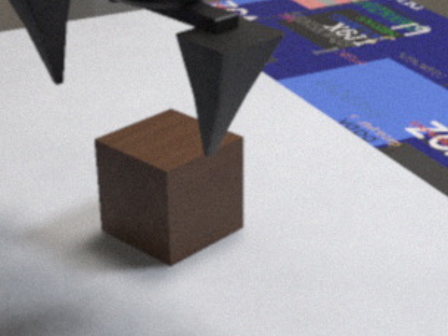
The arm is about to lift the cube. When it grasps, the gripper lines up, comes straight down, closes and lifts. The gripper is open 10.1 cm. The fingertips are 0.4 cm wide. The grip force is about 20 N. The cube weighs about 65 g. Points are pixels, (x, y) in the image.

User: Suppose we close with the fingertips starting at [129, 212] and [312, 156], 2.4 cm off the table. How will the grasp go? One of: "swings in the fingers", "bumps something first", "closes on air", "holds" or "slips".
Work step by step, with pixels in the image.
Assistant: Way in: clear.
The fingers overlap it by 2.4 cm from their tips.
Width at the pads: 5.2 cm
Once gripped, the pads press on it about 10° from head-on.
Weight: about 65 g
Center of mass: [170, 184], 1.4 cm horizontally from the middle of where it's gripped
The pads can hold that.
Answer: holds
